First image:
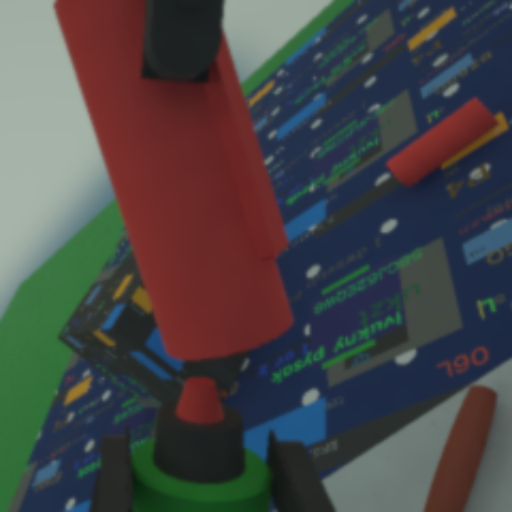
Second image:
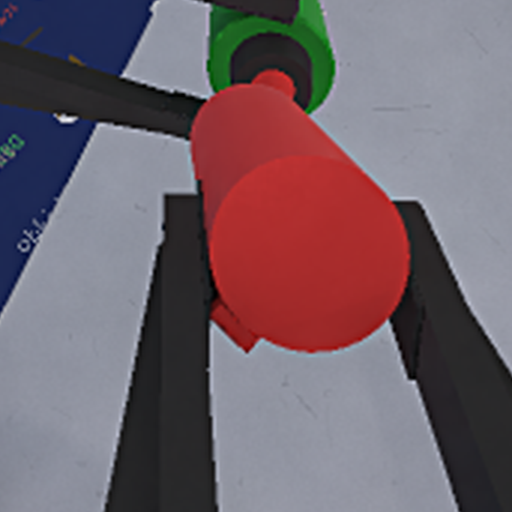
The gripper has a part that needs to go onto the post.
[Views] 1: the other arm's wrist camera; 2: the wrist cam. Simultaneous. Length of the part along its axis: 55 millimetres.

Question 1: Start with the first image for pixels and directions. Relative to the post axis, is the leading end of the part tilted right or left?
Right
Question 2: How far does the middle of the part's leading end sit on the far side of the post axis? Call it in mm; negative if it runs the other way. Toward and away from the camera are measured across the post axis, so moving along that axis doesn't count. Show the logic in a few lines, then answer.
The first image: leading end at [228, 335], post at [200, 381]
The second image: leading end at [251, 144], post at [273, 104]
Let g be the gap along the axis, d the offset away from the first image's camera, and s the offset to the right in the first image
s ≈ 4.0 mm
In the first image it looks 7.3 mm out along the axis: 0.94 g + 0.33 d - 0.01 s = 7.3
In the second image it looks -4.1 mm across the axis (right is positive): 0.9 d - 0.43 s = -4.1
Solving: g = 8.7 mm, d = -2.6 mm
=> -2.6
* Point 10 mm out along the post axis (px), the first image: [202, 321]
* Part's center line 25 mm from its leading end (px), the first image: [179, 181]
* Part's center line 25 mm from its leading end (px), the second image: [270, 181]
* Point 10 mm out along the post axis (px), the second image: [276, 133]
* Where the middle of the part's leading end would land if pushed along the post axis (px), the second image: [250, 118]
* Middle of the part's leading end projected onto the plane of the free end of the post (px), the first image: [226, 389]
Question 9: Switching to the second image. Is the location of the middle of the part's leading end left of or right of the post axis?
Left
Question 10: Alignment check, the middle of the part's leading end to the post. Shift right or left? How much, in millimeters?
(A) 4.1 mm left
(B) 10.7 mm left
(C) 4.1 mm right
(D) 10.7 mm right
C
